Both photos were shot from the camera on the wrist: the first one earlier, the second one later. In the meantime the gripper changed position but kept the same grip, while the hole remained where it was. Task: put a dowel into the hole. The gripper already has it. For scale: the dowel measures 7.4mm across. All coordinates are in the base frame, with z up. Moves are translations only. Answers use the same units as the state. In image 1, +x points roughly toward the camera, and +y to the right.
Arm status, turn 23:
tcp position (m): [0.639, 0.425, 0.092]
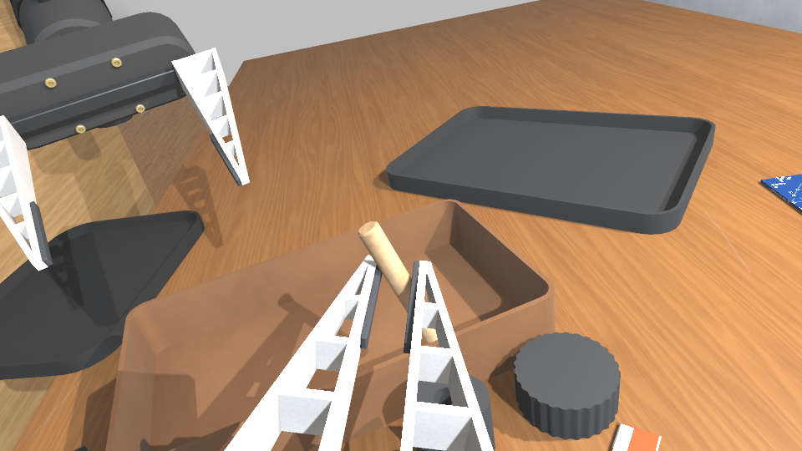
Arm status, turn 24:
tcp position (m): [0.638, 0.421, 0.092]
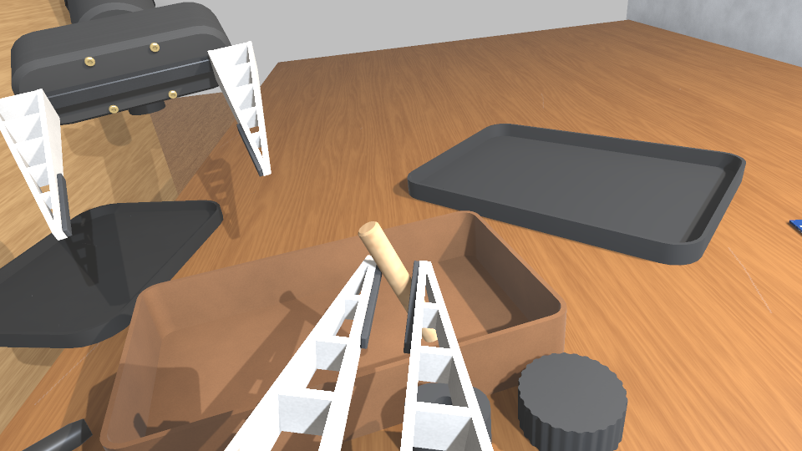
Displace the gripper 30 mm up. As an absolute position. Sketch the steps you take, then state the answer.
Now at [0.638, 0.421, 0.092]
Move by [0.000, 0.000, 0.030]
x: 0.638 + 0.000 = 0.638
y: 0.421 + 0.000 = 0.421
z: 0.092 + 0.030 = 0.122
=> [0.638, 0.421, 0.122]
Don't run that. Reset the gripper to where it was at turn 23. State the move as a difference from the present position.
[0.001, 0.004, 0.000]
